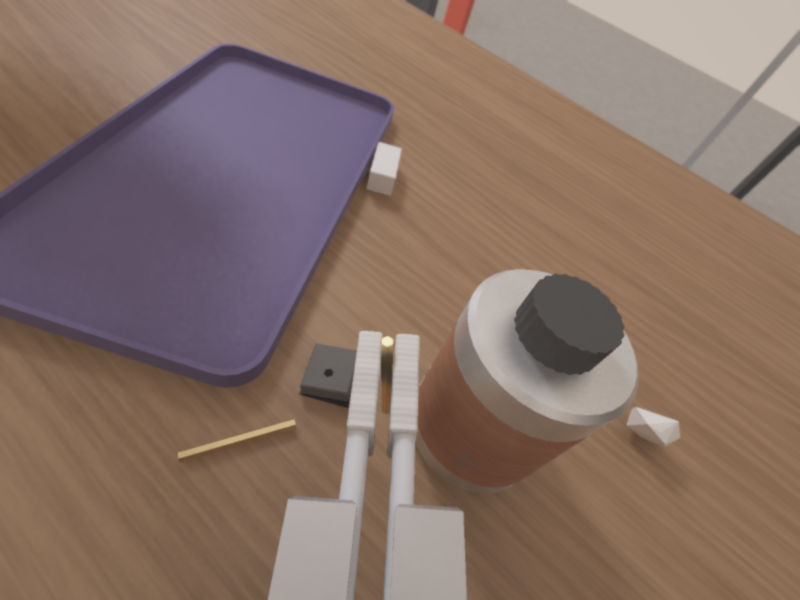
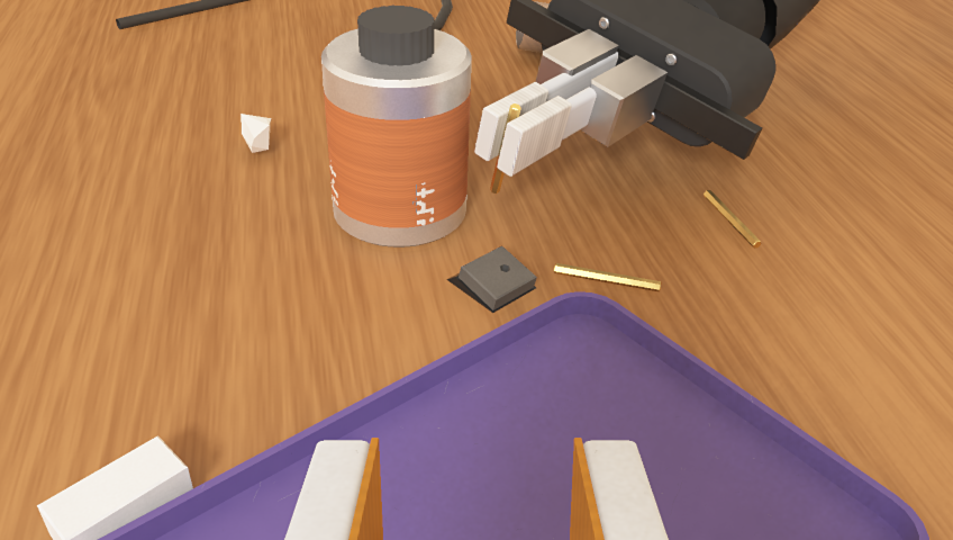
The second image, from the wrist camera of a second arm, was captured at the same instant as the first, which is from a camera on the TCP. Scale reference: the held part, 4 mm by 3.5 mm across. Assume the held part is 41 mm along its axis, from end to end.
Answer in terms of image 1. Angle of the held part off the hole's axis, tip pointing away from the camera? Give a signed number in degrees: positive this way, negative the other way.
-1
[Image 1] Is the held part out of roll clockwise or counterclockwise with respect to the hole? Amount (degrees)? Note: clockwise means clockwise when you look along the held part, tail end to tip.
Hard to tell from this view: somewhere between 9° clockwise and 19° counterclockwise. I'd look again from closer, or from another side.
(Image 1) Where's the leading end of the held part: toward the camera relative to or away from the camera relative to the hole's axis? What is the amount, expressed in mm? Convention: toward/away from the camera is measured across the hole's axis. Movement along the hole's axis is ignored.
toward, 23.7 mm
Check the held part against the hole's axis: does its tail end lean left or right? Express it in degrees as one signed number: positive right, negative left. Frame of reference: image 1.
-1
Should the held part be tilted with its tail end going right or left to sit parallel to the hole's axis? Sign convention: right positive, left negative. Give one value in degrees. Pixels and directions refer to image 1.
1
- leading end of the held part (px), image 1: [386, 409]
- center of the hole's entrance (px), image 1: [328, 372]
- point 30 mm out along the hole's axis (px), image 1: [322, 328]
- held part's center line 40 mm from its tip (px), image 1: [387, 342]
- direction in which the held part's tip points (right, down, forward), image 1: [-0.03, 0.67, 0.74]
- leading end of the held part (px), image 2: [494, 190]
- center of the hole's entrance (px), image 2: [505, 268]
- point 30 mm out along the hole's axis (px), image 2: [521, 208]
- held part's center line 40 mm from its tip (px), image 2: [515, 107]
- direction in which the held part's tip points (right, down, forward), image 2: [-0.17, 0.67, 0.73]
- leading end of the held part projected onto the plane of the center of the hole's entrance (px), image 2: [489, 210]
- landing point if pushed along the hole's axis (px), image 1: [385, 422]
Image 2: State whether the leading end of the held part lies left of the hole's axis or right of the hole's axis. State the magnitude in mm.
left, 11.3 mm
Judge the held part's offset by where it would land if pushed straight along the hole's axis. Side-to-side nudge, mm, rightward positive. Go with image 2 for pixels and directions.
11.3 mm
